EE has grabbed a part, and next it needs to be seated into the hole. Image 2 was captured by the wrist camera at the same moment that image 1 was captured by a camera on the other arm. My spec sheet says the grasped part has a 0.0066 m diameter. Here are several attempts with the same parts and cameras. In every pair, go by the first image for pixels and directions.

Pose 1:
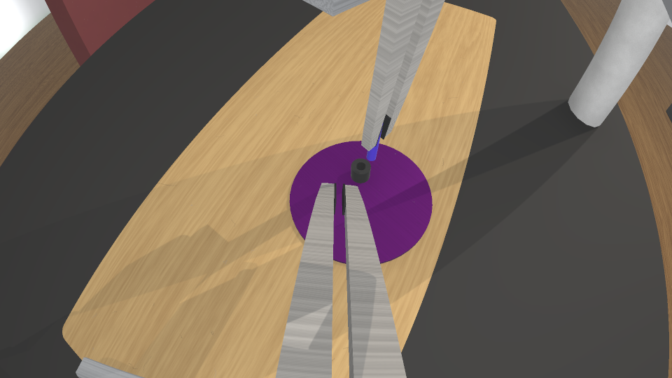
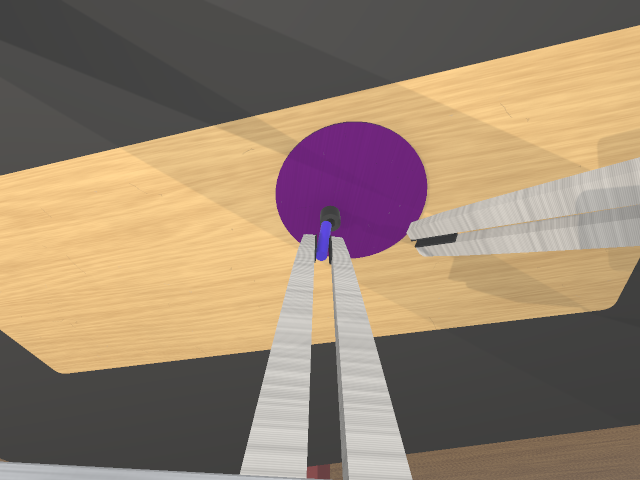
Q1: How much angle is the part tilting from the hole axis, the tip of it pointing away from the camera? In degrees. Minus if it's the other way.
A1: -4
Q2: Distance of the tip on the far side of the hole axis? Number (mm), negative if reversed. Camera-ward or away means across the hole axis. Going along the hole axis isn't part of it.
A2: -1
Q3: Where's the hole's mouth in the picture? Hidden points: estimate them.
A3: x=361, y=166
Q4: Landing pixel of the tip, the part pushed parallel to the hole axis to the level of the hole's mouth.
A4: x=369, y=167
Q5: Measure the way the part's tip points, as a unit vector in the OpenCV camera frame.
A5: [-0.05, 0.59, 0.81]

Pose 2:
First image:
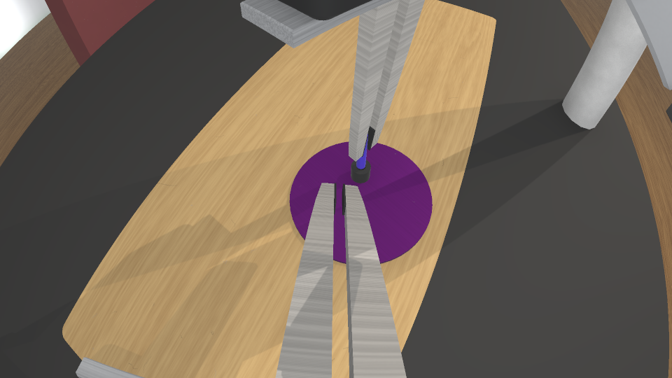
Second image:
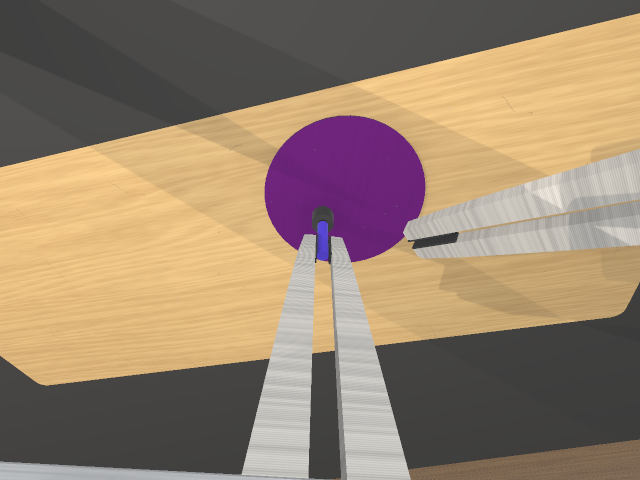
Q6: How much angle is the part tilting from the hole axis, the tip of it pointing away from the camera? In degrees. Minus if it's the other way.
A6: 0
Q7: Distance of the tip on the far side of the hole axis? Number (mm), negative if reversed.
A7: 0
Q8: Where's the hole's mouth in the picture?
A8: x=361, y=166
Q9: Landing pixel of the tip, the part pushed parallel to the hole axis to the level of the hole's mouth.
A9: x=360, y=166
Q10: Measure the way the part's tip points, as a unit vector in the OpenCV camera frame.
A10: [0.02, 0.54, 0.84]

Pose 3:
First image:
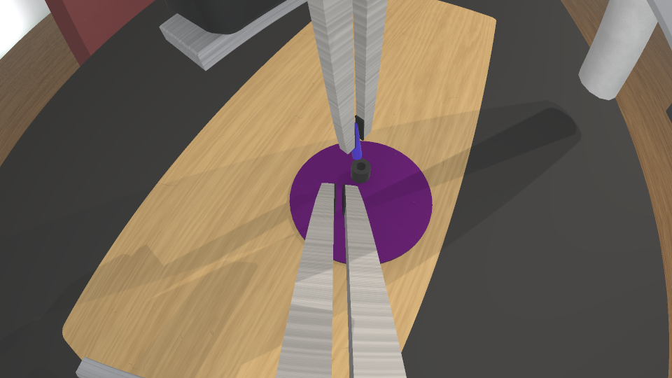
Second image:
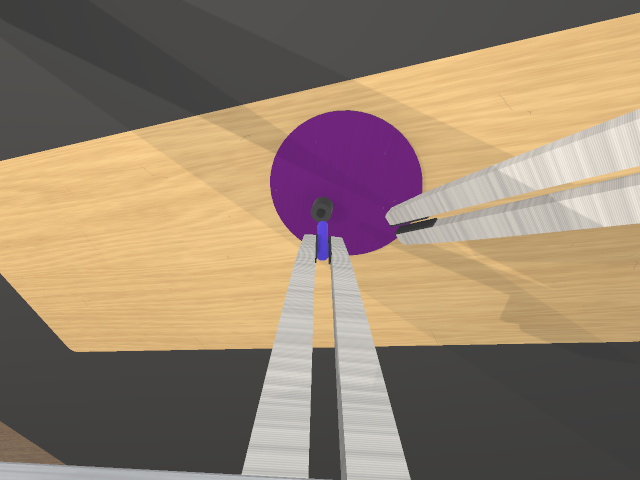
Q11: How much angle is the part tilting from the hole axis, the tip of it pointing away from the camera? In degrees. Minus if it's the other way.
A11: 5
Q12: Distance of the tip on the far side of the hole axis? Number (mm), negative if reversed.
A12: -2
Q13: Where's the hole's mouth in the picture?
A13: x=361, y=166
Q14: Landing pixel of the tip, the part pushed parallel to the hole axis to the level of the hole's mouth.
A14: x=356, y=168
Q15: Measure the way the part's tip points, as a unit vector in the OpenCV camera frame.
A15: [0.14, 0.47, 0.87]

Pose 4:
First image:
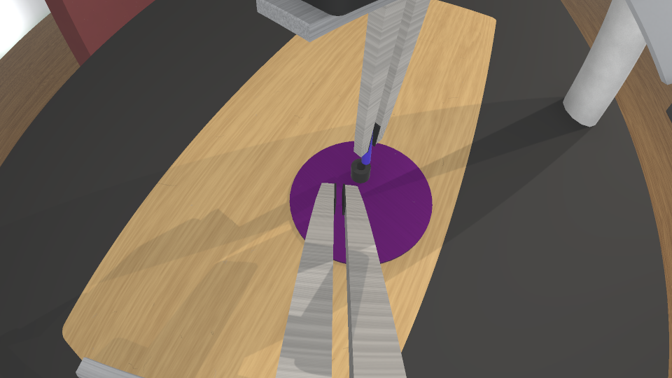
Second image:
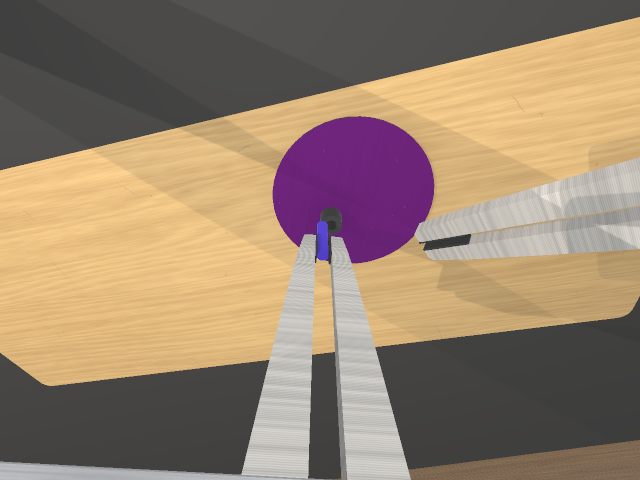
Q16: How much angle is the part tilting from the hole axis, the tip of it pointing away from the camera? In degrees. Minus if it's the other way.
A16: 1
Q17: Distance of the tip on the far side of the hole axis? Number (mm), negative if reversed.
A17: 5
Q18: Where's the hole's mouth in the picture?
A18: x=361, y=166
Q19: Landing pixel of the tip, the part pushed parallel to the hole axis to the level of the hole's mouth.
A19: x=365, y=161
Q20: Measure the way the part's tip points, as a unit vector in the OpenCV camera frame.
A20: [0.03, 0.53, 0.85]
